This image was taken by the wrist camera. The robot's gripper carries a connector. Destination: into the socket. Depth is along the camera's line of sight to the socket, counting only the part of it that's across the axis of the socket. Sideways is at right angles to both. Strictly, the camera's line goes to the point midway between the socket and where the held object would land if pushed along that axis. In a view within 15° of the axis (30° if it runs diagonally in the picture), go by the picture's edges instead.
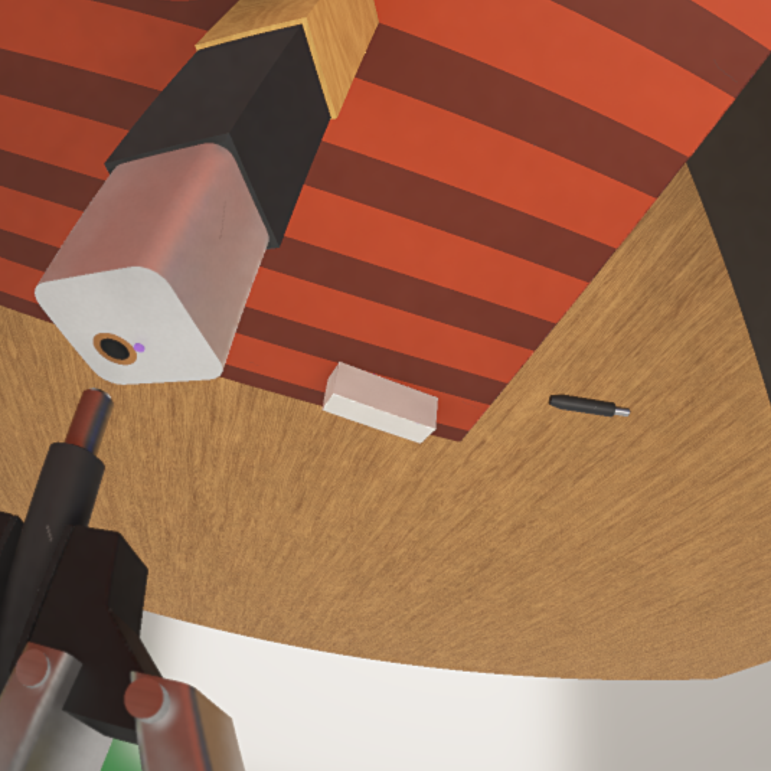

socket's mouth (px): (114, 349)
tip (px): (99, 395)
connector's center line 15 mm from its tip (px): (69, 482)
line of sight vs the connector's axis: 64.2 degrees
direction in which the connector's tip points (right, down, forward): [0.00, -0.78, 0.63]
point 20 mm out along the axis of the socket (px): (72, 450)
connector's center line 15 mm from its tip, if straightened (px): (66, 480)
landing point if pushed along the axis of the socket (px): (125, 337)

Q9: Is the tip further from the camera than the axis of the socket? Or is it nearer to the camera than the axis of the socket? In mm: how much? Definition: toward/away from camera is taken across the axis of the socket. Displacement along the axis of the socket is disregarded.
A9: nearer, 4.9 mm

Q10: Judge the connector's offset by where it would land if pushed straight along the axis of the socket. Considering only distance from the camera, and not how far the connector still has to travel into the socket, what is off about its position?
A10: It is too close to the camera

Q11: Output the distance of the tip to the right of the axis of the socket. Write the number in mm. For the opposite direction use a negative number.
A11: 0.8

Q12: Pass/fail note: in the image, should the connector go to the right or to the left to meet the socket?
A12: To the left

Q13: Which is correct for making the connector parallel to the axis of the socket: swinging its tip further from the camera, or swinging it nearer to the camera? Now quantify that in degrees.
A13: further, 1.3 degrees
